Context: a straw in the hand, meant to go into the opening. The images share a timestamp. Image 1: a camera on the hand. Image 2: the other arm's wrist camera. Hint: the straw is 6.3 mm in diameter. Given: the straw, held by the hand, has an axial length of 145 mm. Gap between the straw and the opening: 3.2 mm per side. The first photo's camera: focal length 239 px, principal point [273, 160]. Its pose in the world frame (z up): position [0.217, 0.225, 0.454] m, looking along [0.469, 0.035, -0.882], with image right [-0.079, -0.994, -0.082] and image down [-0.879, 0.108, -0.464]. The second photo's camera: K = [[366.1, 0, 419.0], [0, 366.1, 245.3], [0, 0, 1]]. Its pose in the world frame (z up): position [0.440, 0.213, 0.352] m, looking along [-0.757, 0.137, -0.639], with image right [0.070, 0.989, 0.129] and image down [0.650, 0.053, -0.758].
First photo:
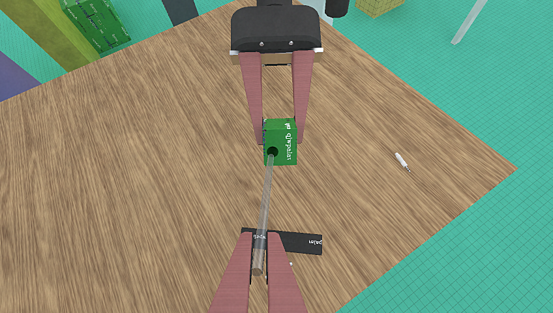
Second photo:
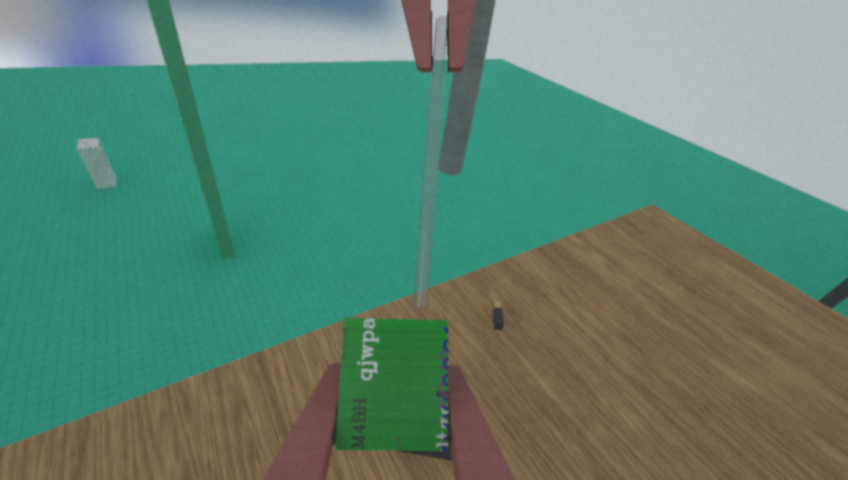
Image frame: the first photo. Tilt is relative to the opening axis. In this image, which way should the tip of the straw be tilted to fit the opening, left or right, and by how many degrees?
Left, 3 degrees
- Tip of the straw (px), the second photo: [420, 308]
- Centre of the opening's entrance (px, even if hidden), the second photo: [416, 320]
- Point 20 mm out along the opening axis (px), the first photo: [272, 159]
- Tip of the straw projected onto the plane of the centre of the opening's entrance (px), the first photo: [271, 154]
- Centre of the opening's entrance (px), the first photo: [272, 151]
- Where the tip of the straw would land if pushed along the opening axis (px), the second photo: [420, 320]
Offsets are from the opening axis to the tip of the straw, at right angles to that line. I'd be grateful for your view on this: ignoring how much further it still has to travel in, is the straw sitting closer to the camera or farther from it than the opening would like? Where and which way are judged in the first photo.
farther
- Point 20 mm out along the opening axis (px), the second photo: [417, 272]
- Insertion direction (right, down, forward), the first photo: [-0.01, -0.42, 0.91]
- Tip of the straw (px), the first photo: [271, 156]
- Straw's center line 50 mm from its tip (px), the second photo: [428, 197]
